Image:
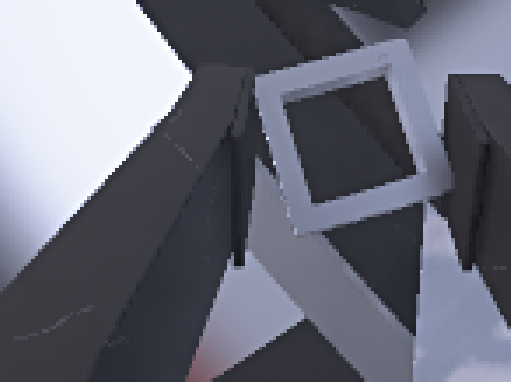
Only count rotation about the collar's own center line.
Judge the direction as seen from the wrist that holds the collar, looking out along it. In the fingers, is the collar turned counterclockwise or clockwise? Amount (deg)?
counterclockwise, 18.1°
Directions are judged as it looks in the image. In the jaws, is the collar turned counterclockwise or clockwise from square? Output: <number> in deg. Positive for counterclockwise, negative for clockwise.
18.1
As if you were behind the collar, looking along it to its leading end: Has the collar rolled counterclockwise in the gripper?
yes
